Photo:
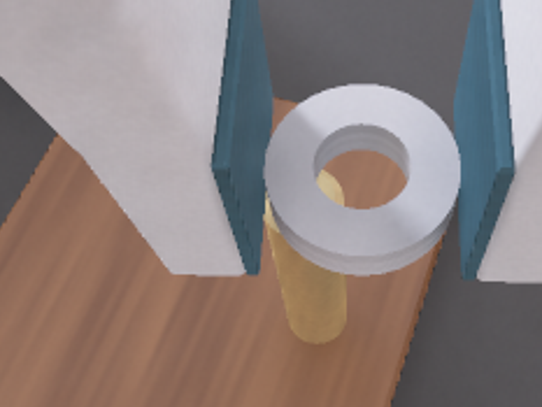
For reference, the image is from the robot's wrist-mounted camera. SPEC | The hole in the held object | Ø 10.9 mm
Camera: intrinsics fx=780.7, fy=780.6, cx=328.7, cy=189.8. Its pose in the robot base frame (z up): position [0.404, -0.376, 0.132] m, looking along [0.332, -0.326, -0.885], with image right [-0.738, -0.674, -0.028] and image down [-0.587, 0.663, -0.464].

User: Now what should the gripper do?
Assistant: Shift the held object 7.2 mm to the left and 2.2 mm further from the camera. Then guide it straight on.

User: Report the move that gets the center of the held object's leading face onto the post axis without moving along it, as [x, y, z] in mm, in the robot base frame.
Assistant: [6.6, 3.6, 0.0]

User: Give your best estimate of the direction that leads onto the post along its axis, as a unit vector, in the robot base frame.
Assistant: [0.00, 0.00, -1.00]

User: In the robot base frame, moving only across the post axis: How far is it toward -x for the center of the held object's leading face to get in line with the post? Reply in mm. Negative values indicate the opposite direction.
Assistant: -6.6

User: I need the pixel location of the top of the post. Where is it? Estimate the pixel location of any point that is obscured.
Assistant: x=302, y=197

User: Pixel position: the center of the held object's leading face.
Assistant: x=361, y=189

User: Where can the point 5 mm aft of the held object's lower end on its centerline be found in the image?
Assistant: x=362, y=168

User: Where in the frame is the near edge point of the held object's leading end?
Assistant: x=368, y=276

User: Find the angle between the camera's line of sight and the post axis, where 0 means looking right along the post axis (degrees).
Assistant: 27°

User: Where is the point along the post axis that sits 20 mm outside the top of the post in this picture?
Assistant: x=290, y=108

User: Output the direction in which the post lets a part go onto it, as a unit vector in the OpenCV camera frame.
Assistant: [0.03, 0.46, 0.89]

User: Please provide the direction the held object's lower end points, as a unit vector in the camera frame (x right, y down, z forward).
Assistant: [0.03, 0.46, 0.89]

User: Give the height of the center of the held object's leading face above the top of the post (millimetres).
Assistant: 5.5 mm

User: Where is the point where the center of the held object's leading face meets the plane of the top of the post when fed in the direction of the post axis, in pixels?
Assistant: x=361, y=210
